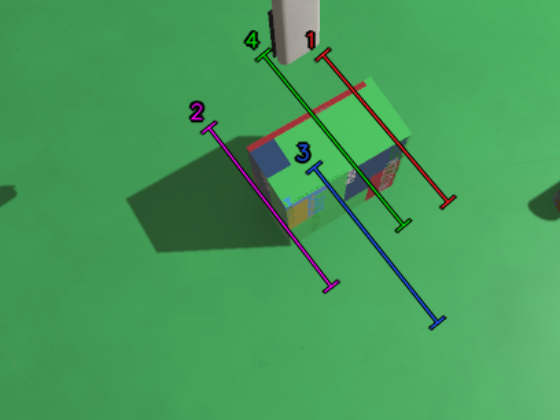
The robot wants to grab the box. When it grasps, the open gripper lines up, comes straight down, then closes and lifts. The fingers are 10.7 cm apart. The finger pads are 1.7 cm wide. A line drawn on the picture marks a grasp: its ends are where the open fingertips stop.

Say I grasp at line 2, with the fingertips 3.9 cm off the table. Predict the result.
It's held firmly, and lifts cleanly.
